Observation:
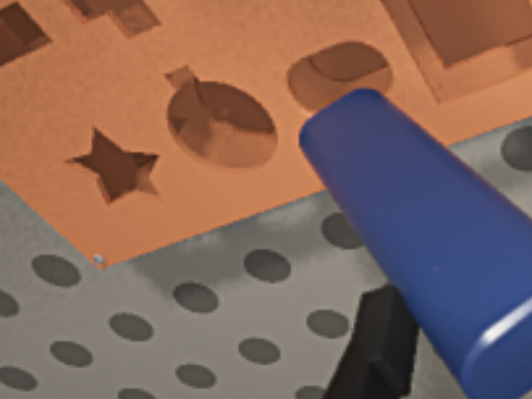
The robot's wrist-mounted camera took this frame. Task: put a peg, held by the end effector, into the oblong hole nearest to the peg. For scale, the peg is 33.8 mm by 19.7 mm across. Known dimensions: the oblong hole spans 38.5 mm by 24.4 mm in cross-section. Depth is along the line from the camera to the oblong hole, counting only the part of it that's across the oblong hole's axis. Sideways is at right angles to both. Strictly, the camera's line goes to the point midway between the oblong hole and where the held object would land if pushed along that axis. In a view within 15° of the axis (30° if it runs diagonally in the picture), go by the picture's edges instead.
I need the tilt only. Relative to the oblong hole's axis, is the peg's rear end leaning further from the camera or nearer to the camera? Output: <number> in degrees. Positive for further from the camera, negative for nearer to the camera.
-23

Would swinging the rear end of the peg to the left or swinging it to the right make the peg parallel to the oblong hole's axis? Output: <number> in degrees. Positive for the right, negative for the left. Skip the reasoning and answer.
-21

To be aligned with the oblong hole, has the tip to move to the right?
no

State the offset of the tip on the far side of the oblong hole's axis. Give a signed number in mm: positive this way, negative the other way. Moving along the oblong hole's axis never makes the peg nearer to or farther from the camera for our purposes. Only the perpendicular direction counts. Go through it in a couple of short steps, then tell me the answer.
Tip at [344, 125], oblong hole at [338, 82]
Gap along the axis ≈ 16.4 mm
Pushed straight in, it lands at [354, 101]
Its miss has a component of 11.5 px further from the camera
Scale that way ≈ 2.38 px/mm
Offset = 11.5 / 2.38 = 4.8 mm
So: 4.8

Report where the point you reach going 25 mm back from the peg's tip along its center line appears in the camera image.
[368, 151]

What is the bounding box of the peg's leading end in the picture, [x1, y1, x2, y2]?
[301, 90, 386, 160]

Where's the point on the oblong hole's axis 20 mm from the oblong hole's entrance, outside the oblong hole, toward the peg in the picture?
[326, 112]
